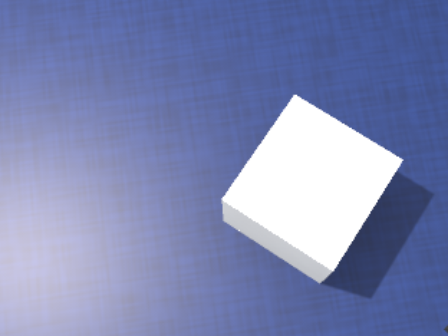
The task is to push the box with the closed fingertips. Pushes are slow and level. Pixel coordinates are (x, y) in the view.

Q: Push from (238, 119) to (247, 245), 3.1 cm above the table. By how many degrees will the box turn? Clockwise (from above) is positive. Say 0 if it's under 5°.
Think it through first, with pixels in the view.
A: In the view, it goes mostly down.
The center of mass is at (307, 192). Projected to the push's height, it's at (309, 188).
The push's line passes left of the center of mass.
Pushing down, left of the center of mass, turns it counterclockwise.
Answer: -30
